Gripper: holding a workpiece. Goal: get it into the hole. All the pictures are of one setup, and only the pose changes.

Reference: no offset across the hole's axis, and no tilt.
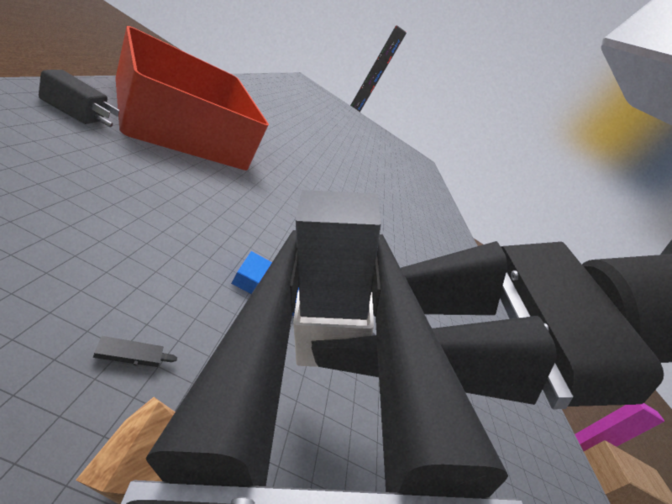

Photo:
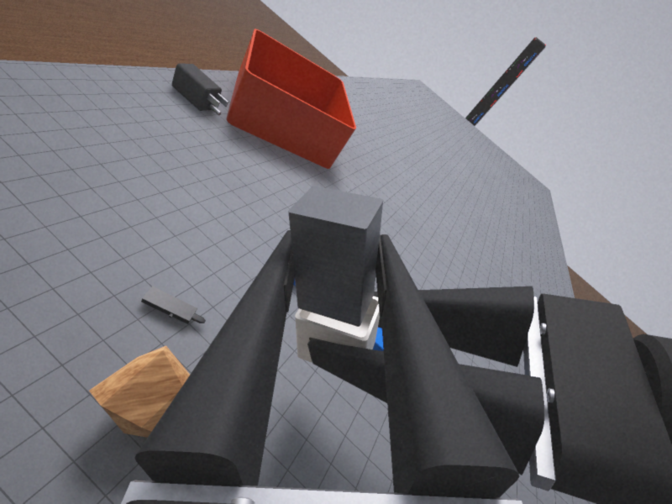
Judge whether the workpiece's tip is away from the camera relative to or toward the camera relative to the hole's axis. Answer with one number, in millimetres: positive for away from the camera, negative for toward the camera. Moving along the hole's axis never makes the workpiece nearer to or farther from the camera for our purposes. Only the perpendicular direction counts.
-2
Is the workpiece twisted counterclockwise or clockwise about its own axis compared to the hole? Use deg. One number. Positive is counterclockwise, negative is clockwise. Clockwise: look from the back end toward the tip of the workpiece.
-1
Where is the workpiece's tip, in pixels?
(336, 300)
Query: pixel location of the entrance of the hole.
(339, 308)
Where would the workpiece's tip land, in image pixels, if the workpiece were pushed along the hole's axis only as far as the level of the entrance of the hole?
(336, 310)

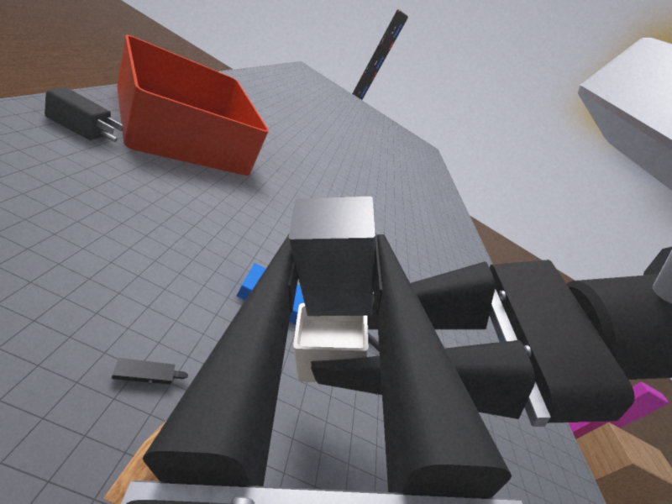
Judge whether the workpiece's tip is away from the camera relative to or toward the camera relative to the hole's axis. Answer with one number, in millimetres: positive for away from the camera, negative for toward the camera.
4
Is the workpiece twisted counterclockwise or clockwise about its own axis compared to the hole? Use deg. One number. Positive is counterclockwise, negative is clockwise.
0
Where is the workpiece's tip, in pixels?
(339, 295)
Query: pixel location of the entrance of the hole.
(331, 325)
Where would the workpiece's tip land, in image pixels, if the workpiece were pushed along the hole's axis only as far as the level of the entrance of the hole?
(339, 318)

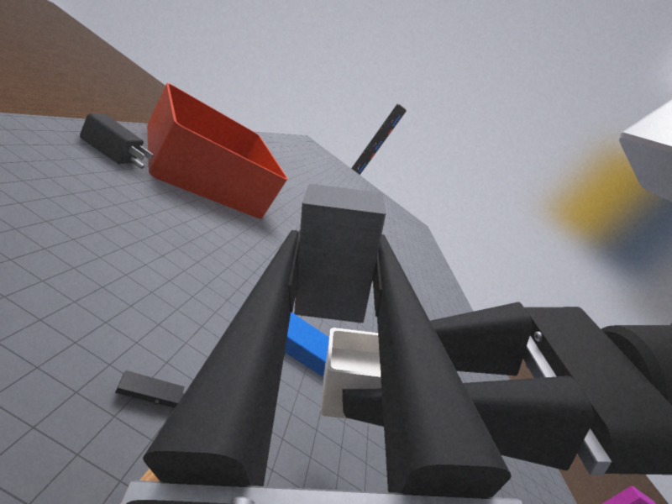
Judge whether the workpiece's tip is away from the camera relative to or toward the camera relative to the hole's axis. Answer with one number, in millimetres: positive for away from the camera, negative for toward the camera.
3
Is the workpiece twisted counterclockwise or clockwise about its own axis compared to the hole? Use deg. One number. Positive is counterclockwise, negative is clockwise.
0
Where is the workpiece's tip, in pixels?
(330, 303)
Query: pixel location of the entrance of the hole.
(366, 351)
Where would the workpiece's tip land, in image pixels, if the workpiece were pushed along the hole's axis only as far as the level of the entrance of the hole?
(325, 339)

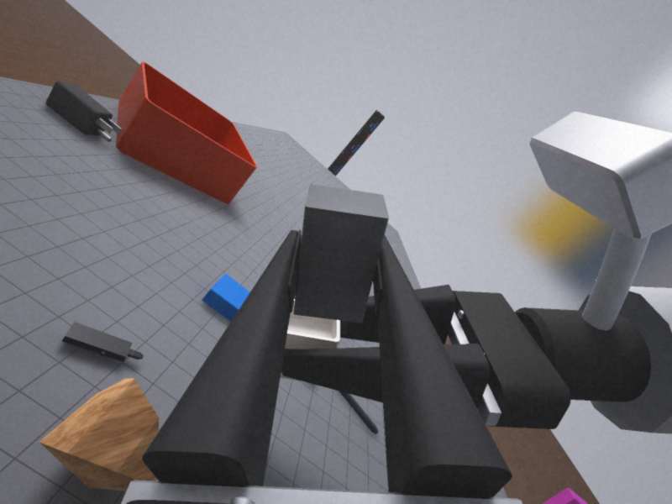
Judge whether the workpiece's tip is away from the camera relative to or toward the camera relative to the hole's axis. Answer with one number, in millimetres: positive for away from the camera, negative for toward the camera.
-14
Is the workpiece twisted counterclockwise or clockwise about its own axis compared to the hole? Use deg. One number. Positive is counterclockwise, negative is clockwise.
0
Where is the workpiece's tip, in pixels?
(328, 302)
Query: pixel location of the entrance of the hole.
(306, 317)
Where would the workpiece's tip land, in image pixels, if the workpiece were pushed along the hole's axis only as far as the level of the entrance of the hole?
(319, 339)
